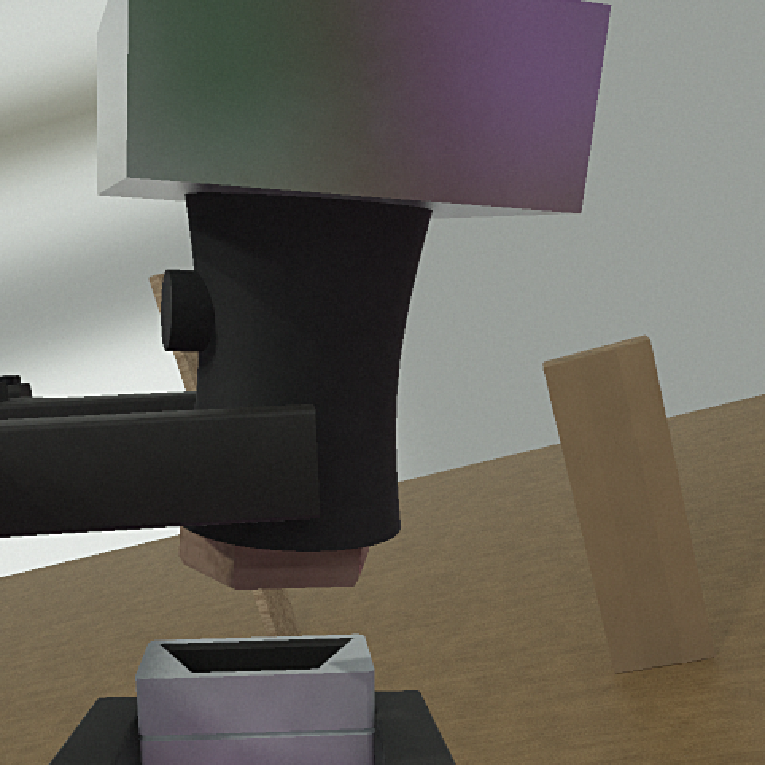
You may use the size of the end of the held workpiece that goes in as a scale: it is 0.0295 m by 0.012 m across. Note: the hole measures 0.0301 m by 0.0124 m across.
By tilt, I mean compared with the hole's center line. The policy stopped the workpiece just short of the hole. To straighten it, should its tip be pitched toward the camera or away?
Its tip should be pitched toward the camera.

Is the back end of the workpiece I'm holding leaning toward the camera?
Yes.

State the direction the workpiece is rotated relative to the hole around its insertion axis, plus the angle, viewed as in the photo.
counterclockwise, 14°

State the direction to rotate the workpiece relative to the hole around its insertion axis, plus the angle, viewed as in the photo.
clockwise, 14°

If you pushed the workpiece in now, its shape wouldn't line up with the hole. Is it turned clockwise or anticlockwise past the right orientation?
It's turned anticlockwise past it.

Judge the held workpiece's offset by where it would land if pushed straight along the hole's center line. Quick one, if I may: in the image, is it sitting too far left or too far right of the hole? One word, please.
right

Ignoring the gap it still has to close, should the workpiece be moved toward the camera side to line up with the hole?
No

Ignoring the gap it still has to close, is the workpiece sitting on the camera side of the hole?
Yes

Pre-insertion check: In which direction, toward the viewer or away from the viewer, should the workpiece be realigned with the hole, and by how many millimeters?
Away from the viewer, 13.1 mm

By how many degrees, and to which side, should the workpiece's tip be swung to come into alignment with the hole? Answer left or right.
5 degrees, right

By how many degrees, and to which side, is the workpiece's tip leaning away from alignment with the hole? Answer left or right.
5 degrees, left

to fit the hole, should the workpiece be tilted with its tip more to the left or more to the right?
right
